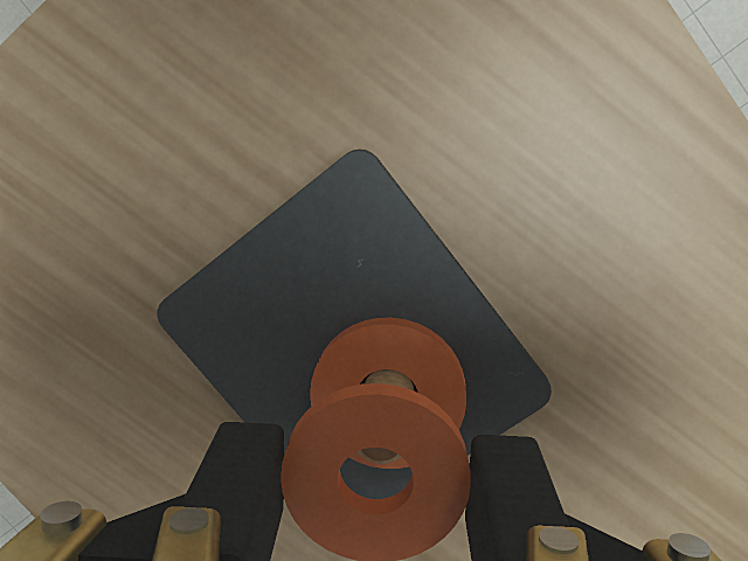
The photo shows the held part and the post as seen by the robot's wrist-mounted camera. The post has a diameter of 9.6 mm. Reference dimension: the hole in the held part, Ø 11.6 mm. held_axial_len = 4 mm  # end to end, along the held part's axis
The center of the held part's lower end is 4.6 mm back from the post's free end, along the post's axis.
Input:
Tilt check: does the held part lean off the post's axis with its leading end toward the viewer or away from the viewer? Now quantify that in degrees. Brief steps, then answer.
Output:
Leading end at (376, 466)
10 mm back along its center line: (374, 503)
If it were straight, that would be at (370, 502)
The difference has a component of 0.2 px away from the viewer
At about 6.06 px/mm, that's 0.2 / 6.06 = 0.0 mm
Its back end leans asin(0.0 / 10) = 0° that way
Answer: 0°
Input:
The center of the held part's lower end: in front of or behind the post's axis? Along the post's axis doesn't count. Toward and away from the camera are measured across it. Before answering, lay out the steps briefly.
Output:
Leading end at (376, 466), post at (380, 440)
Gap along the axis ≈ 4.6 mm
Pushed straight on, it lands at (378, 452)
Its miss has a component of 12.0 px away from the viewer
Scale that way ≈ 5.5 px/mm
Offset = 12.0 / 5.5 = 2.2 mm
Answer: behind
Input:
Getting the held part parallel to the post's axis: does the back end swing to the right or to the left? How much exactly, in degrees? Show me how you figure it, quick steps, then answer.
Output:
Leading end at (376, 466)
10 mm back along its center line: (374, 503)
If it were straight, that would be at (370, 502)
The difference has a component of 4.4 px to the right
At about 6.91 px/mm, that's 4.4 / 6.91 = 0.6 mm
Its back end leans asin(0.6 / 10) = 3° that way, so its leading end points to the left
Answer: left, 3°
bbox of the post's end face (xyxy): [357, 420, 402, 460]
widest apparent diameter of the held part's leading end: 183 px
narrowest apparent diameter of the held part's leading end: 162 px
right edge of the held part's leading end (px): (466, 480)
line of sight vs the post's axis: 28°
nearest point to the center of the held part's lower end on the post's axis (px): (377, 454)
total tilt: 4°
